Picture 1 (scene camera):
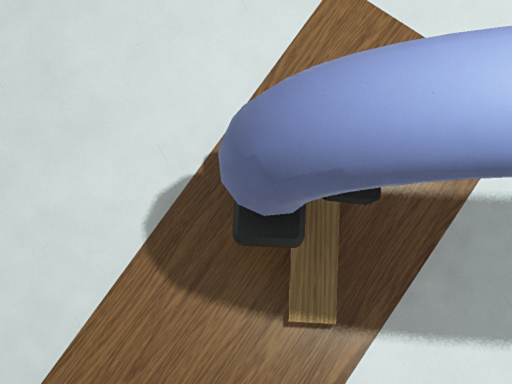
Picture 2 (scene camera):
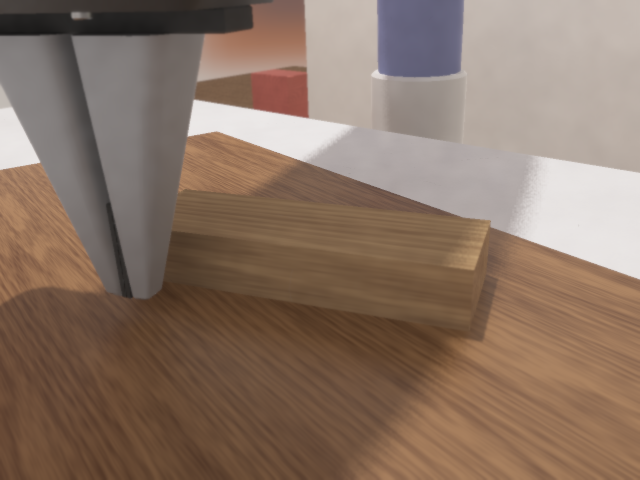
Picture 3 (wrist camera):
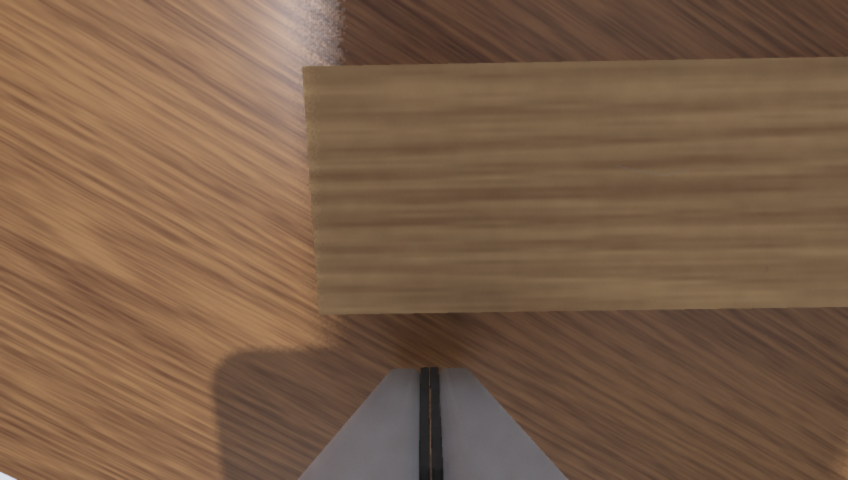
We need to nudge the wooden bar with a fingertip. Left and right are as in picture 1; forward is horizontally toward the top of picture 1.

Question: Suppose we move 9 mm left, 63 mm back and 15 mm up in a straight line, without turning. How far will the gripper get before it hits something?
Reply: All the way
